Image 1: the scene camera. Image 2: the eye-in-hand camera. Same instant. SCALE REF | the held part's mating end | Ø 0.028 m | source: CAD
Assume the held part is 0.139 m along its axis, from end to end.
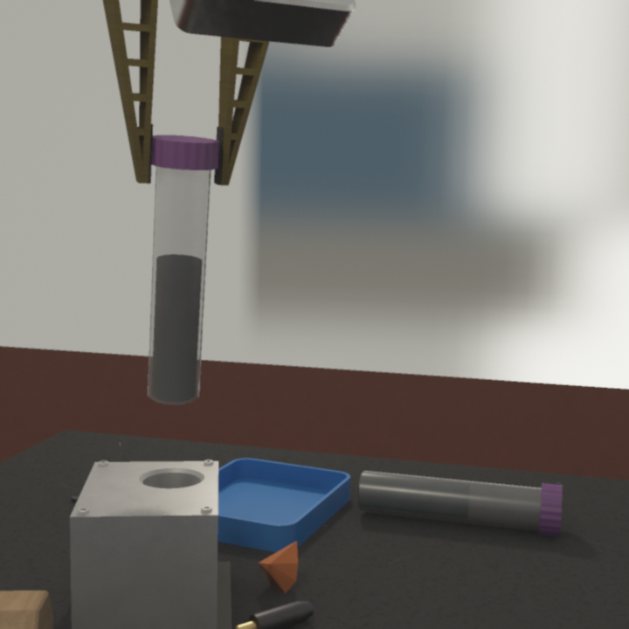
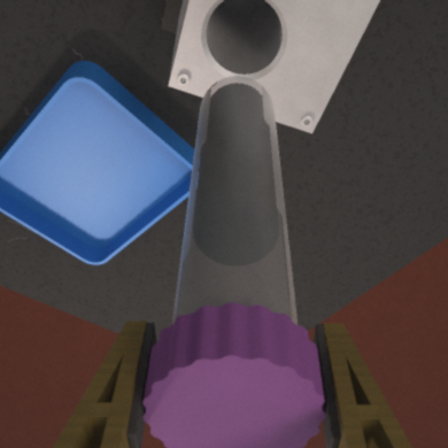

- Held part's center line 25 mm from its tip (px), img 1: (175, 353)
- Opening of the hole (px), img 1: (171, 477)
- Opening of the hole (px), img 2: (244, 39)
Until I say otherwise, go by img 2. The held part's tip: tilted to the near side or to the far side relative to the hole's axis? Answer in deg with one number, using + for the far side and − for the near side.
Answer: 9
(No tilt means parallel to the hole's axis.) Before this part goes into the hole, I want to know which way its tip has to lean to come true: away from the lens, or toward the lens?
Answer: Toward the lens
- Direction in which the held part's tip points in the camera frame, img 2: [0.00, -0.72, 0.69]
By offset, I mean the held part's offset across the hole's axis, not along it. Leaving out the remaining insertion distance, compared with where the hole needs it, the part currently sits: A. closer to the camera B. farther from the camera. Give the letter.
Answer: B
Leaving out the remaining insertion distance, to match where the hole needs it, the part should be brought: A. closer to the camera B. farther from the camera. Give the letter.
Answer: A
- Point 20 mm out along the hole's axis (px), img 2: (244, 63)
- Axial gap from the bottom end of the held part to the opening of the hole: 43.9 mm
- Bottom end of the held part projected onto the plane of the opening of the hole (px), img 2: (237, 55)
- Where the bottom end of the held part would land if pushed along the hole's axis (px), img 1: (173, 473)
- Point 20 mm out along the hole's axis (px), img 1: (172, 442)
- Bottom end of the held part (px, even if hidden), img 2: (237, 114)
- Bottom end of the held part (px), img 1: (173, 396)
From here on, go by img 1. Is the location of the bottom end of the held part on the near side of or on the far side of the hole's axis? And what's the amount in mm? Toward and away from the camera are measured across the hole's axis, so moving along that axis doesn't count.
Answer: 7.2 mm to the far side
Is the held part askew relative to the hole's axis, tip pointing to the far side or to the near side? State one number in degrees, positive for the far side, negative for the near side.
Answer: 8
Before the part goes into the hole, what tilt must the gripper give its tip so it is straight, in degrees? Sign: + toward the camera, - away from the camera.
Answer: +8°
